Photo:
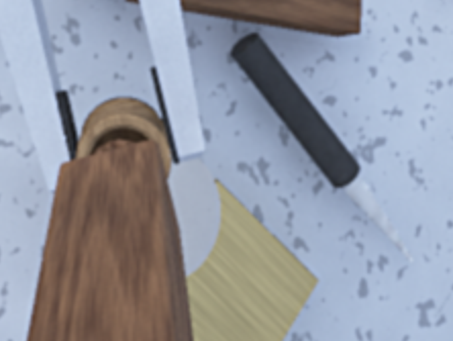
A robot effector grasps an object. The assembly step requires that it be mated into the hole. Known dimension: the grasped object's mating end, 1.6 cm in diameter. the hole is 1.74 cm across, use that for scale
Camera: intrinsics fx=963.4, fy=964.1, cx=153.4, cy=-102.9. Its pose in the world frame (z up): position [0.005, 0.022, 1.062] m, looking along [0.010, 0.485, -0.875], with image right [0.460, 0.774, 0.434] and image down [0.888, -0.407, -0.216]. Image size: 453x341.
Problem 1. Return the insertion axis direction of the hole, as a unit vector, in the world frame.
[0.00, 0.46, -0.89]
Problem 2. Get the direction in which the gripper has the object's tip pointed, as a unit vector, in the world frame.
[0.00, 0.46, -0.89]
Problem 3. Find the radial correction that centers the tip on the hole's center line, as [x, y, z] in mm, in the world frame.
[3.0, -0.7, -0.4]
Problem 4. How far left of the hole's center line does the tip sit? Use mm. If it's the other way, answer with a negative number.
+0.7
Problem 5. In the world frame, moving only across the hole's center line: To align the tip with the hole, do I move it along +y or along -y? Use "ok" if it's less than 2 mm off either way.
ok
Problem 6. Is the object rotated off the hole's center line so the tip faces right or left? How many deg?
0°
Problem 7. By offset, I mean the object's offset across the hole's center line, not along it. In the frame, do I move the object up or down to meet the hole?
down
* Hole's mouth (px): (123, 163)
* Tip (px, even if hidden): (120, 173)
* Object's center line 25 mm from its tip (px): (119, 207)
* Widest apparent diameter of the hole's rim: 70 px
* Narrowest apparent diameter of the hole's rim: 68 px
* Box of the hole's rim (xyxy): [88, 129, 157, 197]
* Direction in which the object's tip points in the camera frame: [-0.03, 0.00, 1.00]
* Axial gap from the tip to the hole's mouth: 19.3 mm
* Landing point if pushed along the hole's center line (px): (120, 151)
